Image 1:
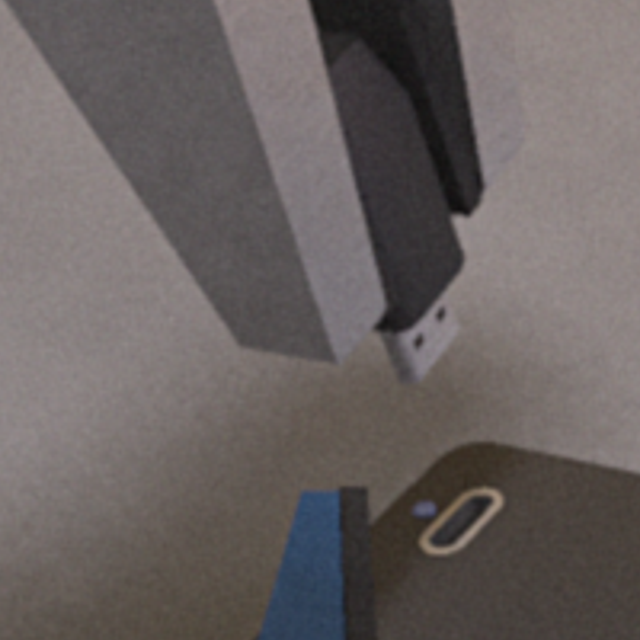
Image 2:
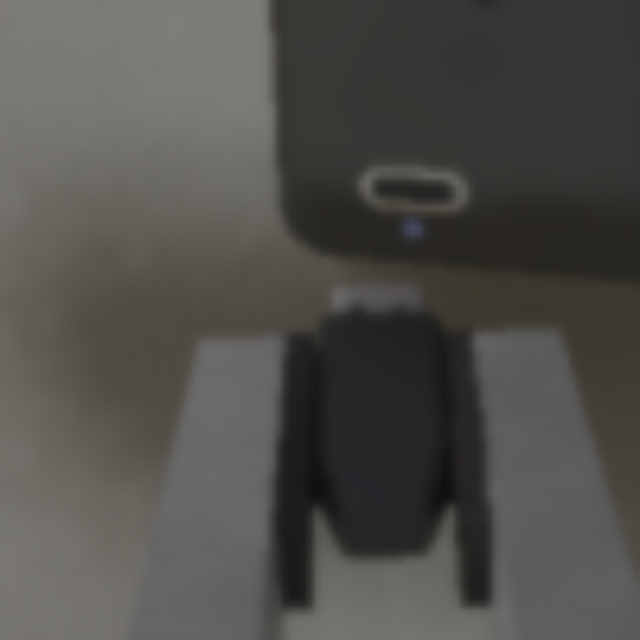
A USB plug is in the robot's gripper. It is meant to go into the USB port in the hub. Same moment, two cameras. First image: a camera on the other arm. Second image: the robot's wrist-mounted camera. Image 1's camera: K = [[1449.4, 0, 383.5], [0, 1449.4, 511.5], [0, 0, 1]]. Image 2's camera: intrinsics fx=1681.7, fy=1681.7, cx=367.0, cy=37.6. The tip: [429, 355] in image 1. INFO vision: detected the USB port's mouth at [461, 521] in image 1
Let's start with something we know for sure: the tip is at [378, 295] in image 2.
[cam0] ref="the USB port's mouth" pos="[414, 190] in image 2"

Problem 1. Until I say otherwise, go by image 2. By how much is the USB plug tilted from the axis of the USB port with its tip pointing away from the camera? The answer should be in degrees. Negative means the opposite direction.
2
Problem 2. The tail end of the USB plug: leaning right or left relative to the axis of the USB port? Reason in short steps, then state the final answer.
Tip at [378, 295]
20 mm back along its center line: [382, 448]
If it were straight, that would be at [338, 446]
The difference has a component of 42.9 px right
At about 12.69 px/mm, that's 42.9 / 12.69 = 3.4 mm
Its tail end leans asin(3.4 / 20) = 10° that way, so its tip points left
So: Right
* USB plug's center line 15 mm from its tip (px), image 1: [374, 215]
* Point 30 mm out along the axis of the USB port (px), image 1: [393, 233]
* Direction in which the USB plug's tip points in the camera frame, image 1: [0.32, 0.69, 0.65]
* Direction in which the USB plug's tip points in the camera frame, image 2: [-0.01, -0.47, 0.88]
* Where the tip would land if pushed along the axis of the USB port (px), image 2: [406, 188]
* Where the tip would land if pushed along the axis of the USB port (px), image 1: [467, 517]
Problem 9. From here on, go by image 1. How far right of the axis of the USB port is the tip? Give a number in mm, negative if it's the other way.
0.6
